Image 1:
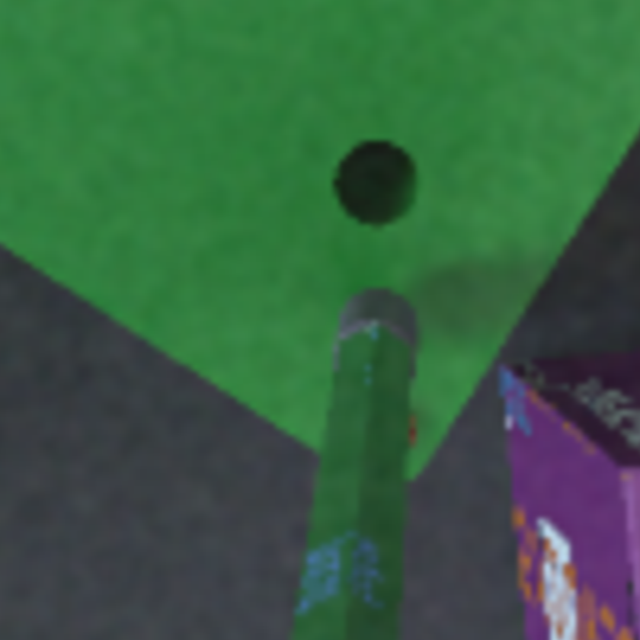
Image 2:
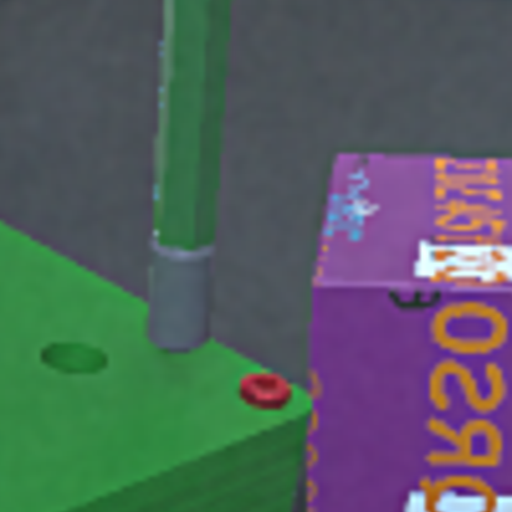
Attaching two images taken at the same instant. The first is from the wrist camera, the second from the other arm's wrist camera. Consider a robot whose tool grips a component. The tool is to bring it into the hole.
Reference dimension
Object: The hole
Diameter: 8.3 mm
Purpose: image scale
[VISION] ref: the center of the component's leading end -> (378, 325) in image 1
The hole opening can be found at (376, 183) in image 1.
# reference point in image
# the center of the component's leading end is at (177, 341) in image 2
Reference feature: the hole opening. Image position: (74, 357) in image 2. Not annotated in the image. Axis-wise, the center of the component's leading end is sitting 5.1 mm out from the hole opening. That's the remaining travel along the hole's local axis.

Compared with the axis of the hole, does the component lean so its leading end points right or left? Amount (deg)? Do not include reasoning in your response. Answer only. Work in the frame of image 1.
4° right

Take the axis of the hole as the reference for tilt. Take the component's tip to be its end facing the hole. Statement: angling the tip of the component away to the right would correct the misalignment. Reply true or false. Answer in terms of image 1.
false

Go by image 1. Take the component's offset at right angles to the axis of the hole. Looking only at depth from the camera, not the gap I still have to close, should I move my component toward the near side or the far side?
Toward the near side.

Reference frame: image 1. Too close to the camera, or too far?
Too far.

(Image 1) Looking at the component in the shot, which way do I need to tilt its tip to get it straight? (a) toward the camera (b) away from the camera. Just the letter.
a

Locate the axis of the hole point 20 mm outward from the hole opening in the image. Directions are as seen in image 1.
(388, 242)

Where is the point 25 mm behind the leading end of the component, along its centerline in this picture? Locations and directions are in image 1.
(371, 399)

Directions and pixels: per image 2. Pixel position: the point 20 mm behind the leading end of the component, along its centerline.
(186, 190)

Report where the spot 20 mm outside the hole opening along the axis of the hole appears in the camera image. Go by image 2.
(94, 206)

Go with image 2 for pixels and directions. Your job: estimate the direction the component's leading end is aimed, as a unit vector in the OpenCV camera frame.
[-0.06, 0.86, 0.51]

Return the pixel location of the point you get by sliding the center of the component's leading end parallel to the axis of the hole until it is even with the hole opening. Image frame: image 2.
(171, 379)

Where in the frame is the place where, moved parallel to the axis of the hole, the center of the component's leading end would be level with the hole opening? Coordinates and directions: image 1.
(375, 308)

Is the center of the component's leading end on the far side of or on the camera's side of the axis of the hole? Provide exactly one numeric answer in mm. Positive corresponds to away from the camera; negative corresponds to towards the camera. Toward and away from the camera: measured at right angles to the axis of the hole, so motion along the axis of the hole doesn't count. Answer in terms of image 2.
-1.9

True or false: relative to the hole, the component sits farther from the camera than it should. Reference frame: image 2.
False

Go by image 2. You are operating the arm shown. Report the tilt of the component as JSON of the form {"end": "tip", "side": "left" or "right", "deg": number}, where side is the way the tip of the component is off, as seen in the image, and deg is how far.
{"end": "tip", "side": "right", "deg": 5}

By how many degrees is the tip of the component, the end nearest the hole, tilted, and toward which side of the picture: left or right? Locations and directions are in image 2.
5° to the right
